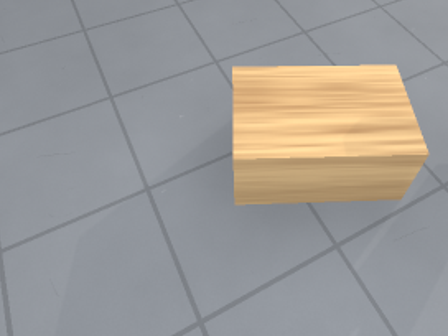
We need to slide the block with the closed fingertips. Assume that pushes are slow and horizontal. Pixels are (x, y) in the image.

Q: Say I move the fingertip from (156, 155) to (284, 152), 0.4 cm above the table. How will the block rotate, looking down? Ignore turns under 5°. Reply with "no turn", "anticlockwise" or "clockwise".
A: no turn
